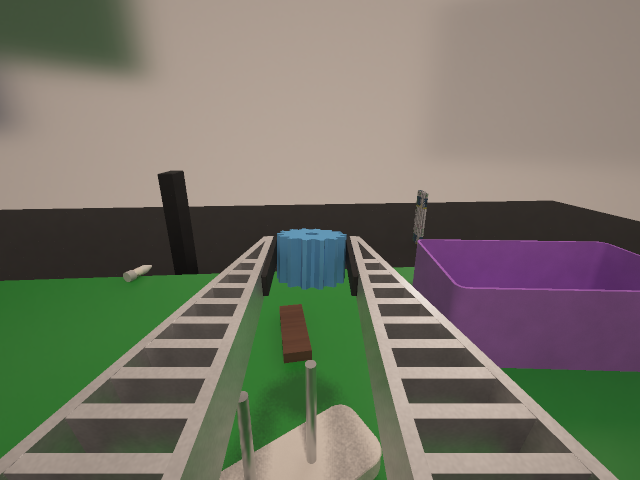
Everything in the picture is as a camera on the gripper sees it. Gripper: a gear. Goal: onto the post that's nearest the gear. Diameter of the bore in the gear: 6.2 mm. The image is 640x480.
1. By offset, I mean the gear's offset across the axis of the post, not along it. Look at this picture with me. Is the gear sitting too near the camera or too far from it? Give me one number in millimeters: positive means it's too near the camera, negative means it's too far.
-8.4 mm
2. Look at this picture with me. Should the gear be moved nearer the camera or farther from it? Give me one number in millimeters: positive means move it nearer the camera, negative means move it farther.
+8.4 mm
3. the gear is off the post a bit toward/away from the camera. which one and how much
away, 8.4 mm
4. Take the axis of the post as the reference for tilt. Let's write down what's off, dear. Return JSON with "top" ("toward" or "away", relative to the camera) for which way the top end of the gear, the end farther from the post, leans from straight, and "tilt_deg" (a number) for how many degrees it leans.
{"top": "away", "tilt_deg": 9}
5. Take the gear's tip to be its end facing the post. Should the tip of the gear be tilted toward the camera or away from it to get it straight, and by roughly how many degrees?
Away from the camera, 9°
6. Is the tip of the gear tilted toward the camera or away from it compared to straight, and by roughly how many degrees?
Toward the camera, 9°
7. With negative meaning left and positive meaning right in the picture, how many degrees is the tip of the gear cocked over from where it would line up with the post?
-2°
